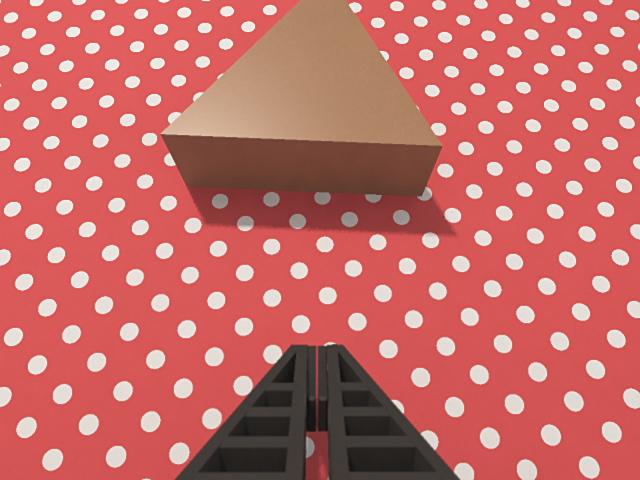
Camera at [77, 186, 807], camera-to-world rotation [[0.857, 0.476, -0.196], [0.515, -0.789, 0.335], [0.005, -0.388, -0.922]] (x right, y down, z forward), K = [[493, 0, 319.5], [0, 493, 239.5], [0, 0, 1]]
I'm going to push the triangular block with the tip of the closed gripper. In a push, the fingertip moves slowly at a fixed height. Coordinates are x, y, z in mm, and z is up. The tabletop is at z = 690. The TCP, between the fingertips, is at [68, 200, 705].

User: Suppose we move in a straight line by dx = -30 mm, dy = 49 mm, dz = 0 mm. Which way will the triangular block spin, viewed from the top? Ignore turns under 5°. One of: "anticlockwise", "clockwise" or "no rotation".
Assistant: no rotation

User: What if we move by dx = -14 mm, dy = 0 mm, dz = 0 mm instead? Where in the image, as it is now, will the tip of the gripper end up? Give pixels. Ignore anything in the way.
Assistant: [260, 325]

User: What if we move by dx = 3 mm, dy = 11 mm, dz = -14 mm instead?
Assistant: [349, 336]

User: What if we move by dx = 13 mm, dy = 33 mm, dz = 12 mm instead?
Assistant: [456, 240]
